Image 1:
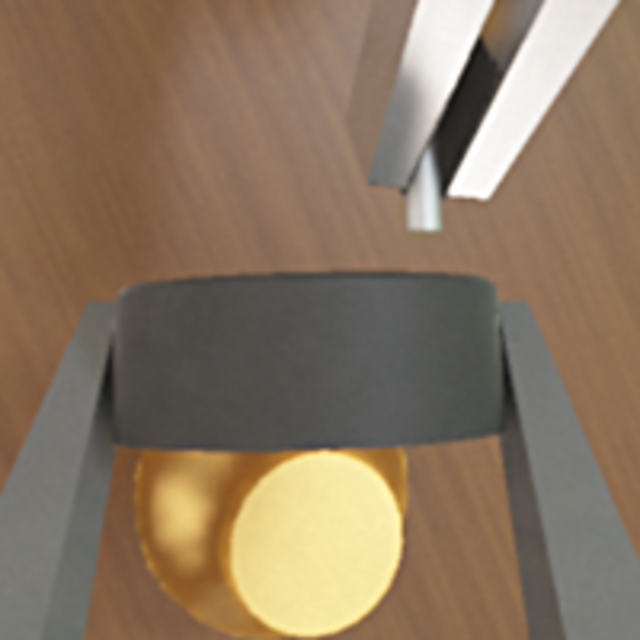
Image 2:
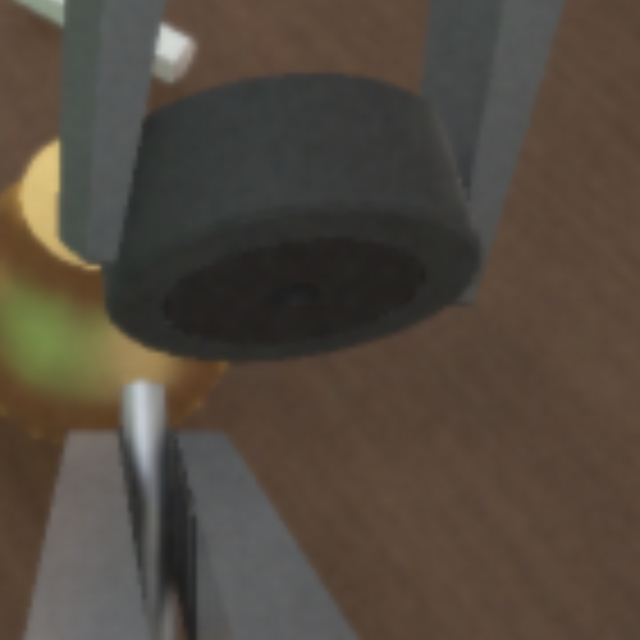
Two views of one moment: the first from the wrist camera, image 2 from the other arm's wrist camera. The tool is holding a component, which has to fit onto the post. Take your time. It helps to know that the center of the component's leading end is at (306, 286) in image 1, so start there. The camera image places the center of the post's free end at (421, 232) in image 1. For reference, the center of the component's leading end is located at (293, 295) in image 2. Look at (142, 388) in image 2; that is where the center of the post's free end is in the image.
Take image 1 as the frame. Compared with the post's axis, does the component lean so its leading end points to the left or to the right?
Left

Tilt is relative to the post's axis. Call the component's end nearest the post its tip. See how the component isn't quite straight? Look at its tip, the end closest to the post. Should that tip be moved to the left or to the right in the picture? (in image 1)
Right

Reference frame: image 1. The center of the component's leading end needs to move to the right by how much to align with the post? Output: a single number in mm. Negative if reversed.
14.6

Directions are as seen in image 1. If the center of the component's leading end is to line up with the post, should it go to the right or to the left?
Right

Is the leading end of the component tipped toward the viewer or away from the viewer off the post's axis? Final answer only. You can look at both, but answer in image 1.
Toward

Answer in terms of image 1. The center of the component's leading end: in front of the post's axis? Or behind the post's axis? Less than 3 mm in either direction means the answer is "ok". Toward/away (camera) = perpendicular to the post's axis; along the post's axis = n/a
In front

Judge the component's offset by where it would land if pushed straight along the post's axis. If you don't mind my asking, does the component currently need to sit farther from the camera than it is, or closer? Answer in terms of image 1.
farther

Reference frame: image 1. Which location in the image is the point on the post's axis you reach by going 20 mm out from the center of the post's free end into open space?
(425, 387)

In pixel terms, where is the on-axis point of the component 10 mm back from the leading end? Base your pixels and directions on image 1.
(308, 373)

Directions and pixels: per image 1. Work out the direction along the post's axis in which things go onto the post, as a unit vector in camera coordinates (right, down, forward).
[0.01, -0.94, 0.33]

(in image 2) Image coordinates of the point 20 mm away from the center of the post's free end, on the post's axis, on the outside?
(135, 223)

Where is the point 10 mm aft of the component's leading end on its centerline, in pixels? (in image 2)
(277, 217)

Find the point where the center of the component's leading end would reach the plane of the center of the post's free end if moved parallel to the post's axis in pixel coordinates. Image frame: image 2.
(302, 376)

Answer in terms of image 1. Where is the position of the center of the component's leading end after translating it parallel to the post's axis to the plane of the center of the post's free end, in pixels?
(307, 211)

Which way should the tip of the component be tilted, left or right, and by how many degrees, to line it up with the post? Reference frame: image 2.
Left, 4.7 degrees

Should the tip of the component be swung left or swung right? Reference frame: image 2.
It should be swung left.
